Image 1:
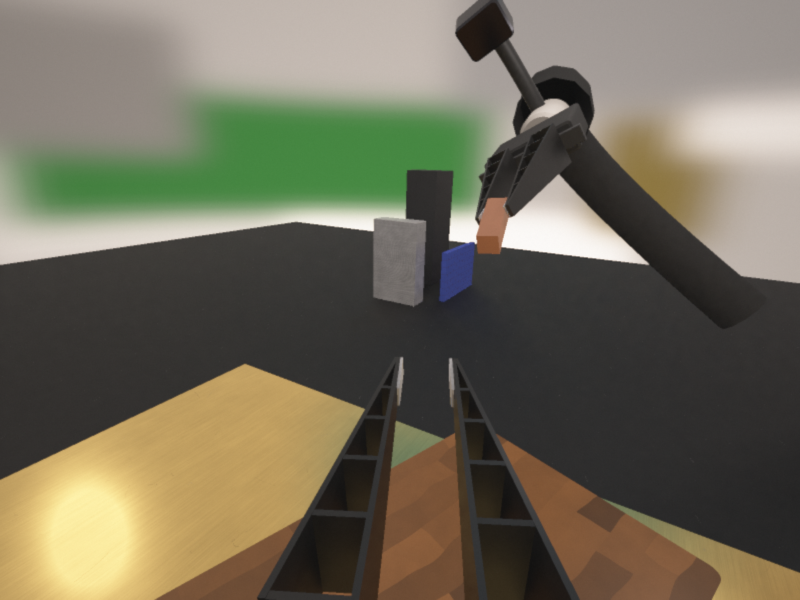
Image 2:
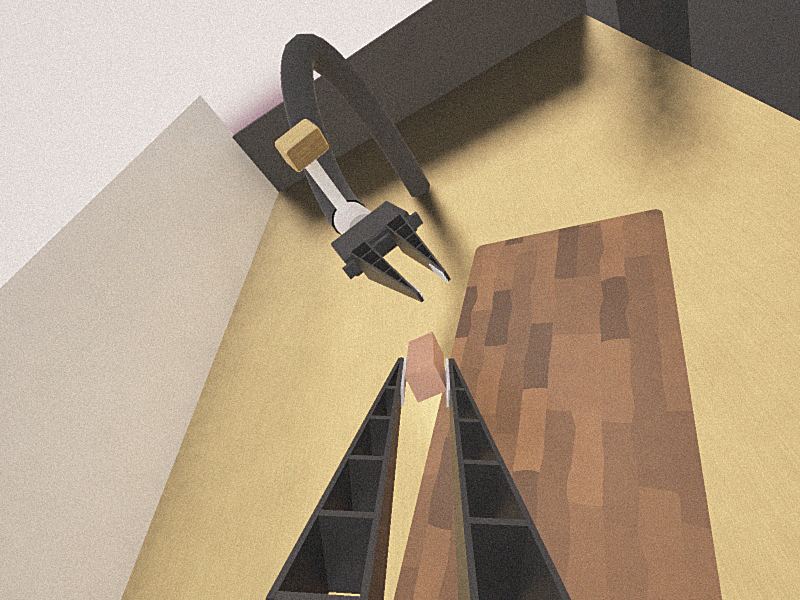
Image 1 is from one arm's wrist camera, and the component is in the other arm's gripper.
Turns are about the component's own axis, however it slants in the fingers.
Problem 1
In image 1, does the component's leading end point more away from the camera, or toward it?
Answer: Toward
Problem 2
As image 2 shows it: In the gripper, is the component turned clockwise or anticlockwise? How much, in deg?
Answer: Anticlockwise, 26°
